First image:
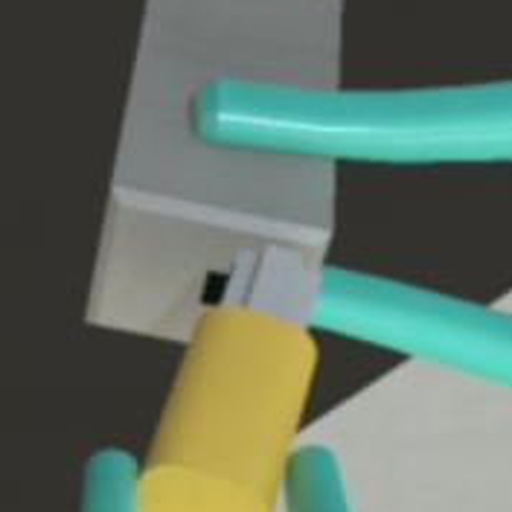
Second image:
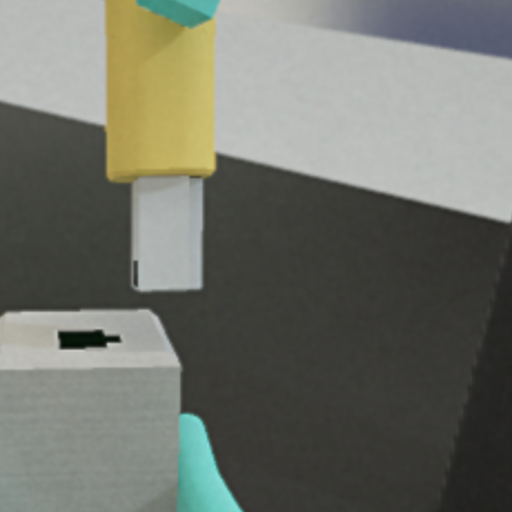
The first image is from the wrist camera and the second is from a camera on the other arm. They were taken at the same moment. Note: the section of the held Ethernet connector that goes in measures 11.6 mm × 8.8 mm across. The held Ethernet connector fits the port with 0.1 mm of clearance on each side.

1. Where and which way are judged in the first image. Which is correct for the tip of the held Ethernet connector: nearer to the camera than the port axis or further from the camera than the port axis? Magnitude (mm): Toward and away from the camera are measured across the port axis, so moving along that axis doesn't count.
10.2 mm nearer
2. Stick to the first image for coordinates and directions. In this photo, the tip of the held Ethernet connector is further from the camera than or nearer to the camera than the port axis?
nearer
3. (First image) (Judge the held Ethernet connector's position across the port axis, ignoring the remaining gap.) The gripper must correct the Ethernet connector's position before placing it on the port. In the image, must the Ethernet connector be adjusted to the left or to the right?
To the left
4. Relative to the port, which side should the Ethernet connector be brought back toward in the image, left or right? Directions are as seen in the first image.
Left
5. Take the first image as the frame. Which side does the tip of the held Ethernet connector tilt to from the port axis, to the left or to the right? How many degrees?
9 degrees right
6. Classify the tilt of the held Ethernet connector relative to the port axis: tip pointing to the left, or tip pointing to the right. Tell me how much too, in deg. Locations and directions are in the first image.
9 degrees right
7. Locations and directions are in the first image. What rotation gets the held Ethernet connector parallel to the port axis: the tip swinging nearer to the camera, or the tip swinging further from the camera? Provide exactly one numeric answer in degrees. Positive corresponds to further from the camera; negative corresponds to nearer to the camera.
-1
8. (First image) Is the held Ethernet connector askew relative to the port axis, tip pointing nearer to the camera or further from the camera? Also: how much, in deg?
1 degree further
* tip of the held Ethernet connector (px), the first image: (276,278)
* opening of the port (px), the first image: (242,294)
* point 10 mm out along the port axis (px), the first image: (237,341)
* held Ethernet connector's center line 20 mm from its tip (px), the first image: (244,375)
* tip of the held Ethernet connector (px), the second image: (159,289)
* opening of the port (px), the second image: (82,339)
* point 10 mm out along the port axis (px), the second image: (81,270)
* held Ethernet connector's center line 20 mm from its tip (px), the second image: (159,139)
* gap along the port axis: 7.6 mm
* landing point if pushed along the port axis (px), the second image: (158,342)
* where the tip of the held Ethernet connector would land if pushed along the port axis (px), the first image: (279,242)
